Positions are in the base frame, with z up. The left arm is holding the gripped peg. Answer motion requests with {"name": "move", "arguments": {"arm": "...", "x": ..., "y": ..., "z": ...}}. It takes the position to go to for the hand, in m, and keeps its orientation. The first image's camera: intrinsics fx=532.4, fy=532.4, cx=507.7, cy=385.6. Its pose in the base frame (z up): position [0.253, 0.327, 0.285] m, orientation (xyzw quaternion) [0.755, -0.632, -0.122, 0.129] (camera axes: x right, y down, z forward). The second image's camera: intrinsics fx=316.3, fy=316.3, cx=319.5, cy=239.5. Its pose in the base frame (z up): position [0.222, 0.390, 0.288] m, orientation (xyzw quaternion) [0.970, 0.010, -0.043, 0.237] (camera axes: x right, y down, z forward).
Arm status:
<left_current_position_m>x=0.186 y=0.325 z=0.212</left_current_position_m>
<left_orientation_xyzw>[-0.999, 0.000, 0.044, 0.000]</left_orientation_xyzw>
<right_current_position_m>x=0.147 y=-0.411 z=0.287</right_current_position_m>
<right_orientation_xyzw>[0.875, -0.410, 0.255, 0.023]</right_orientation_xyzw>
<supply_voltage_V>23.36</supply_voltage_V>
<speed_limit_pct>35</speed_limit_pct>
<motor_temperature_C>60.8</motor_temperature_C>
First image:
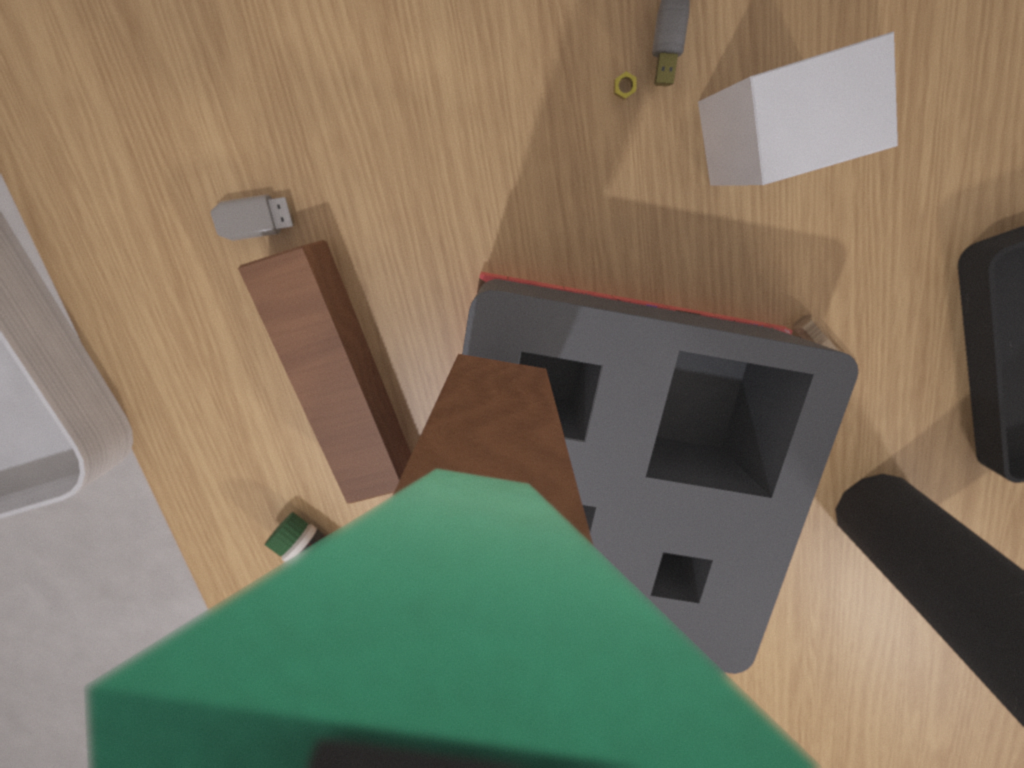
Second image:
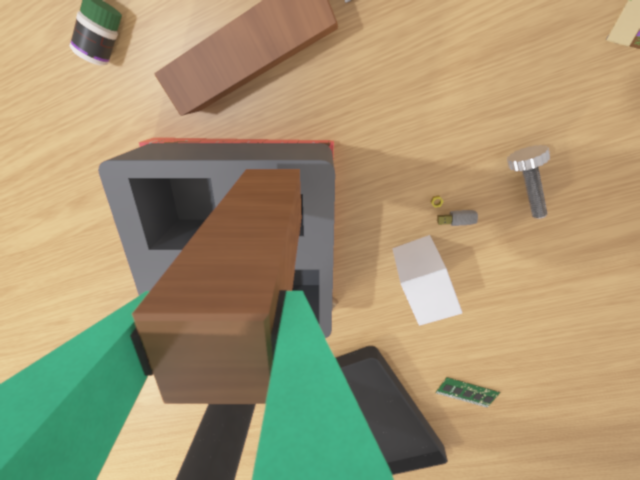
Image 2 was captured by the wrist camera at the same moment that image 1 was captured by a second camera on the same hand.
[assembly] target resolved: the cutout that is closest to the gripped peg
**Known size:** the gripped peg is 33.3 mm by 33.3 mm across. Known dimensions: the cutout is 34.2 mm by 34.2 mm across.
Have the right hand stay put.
{"name": "move", "arguments": {"arm": "right", "x": 0.147, "y": -0.411, "z": 0.287}}
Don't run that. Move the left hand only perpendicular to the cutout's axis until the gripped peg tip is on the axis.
{"name": "move", "arguments": {"arm": "left", "x": 0.186, "y": 0.300, "z": 0.212}}
